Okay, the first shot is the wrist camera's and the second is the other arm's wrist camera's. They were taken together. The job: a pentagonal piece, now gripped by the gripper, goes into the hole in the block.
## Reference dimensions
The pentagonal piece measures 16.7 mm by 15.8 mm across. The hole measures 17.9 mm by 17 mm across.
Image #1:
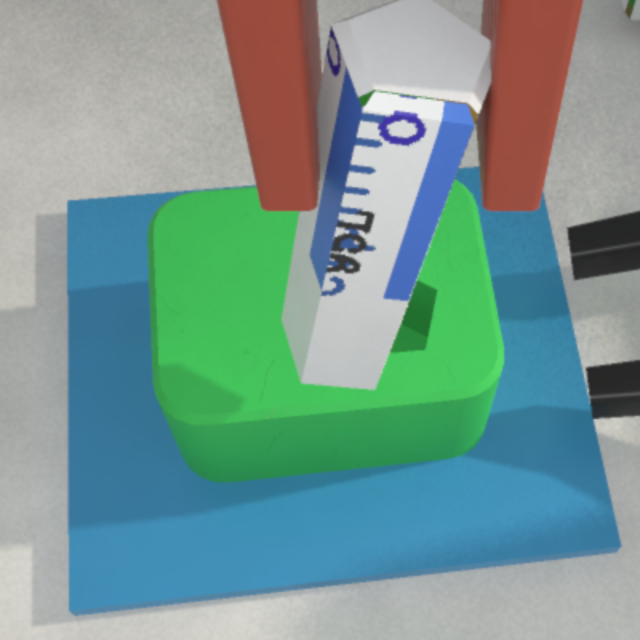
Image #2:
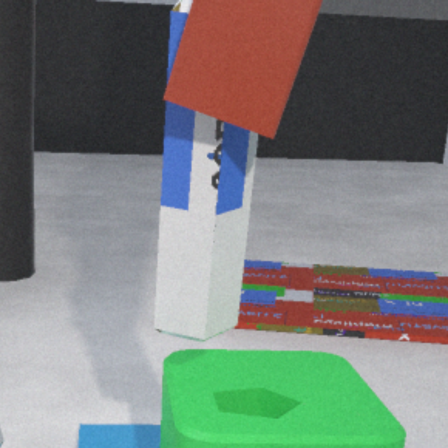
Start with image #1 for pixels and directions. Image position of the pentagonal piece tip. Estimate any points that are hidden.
[338, 346]

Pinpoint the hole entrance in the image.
[384, 310]

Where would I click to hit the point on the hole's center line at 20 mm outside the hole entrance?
[387, 239]

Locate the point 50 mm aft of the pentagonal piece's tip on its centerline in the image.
[407, 96]

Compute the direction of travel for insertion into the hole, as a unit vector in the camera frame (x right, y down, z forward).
[-0.04, 0.39, 0.92]

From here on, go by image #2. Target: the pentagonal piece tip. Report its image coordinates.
[192, 326]

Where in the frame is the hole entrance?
[254, 402]

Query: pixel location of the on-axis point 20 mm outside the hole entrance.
[262, 299]

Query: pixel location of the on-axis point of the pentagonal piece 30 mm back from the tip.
[204, 169]

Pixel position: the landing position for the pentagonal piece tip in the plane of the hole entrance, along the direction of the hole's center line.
[189, 387]

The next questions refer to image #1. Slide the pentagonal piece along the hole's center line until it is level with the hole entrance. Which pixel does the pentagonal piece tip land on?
[340, 384]

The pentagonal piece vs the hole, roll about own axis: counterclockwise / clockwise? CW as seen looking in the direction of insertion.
clockwise

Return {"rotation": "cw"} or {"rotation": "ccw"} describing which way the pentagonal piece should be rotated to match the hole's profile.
{"rotation": "ccw"}

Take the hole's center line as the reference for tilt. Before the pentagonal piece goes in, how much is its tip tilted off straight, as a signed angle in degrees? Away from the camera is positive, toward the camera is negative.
-2°

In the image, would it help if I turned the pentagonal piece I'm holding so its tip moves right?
Yes

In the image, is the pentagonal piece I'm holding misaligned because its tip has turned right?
No

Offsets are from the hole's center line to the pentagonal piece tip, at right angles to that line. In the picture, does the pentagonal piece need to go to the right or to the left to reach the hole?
It needs to go to the right.

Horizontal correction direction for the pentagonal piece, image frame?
right

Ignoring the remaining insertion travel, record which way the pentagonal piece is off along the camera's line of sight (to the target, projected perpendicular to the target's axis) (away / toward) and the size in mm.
Toward, 12.9 mm

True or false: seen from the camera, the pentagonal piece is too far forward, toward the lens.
True

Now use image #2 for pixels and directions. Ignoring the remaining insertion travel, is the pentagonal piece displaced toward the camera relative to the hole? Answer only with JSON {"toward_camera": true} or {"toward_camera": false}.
{"toward_camera": false}
